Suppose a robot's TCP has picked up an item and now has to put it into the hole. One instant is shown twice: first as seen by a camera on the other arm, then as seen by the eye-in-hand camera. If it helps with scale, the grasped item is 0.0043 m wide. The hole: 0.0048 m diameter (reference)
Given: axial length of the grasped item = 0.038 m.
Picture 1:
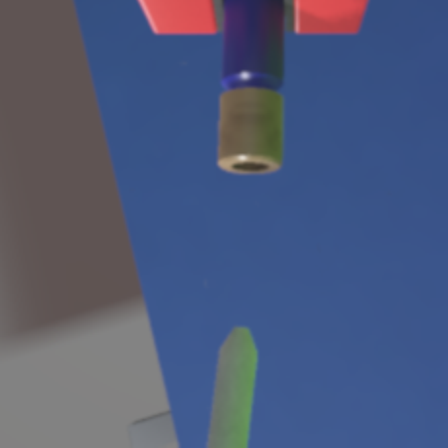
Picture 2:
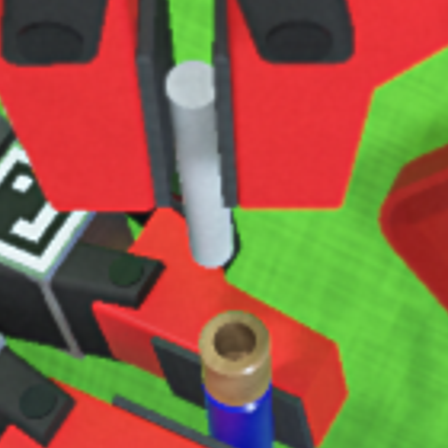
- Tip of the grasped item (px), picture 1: (241, 327)
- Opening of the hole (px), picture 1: (250, 166)
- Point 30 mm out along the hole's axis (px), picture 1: (243, 433)
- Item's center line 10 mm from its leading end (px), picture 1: (230, 422)
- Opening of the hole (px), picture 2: (234, 341)
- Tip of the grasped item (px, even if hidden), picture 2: (212, 256)
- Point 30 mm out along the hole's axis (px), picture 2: (225, 206)
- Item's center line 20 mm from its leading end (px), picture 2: (203, 175)
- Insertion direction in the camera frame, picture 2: [-0.01, 0.52, 0.85]
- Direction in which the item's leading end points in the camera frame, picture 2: [-0.02, 0.42, 0.91]
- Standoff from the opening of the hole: 19.0 mm
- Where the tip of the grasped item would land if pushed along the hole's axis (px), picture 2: (219, 337)
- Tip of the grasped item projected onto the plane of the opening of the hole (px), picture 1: (246, 163)

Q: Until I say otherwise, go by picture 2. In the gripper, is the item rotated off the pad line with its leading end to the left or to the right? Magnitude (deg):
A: 0.1° left

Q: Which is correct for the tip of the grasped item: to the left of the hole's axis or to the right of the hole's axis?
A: Left

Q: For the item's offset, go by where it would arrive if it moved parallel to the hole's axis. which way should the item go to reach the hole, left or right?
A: right

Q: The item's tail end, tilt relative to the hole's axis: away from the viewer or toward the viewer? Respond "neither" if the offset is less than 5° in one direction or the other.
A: Toward

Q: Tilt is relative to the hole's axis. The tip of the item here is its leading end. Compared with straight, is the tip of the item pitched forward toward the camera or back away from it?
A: The tip is pitched back away from the camera.

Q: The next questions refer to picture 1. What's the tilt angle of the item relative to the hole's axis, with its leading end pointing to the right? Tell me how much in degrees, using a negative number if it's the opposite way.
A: 5.6

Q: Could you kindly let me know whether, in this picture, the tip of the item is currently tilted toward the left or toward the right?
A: The tip is tilted toward the right.
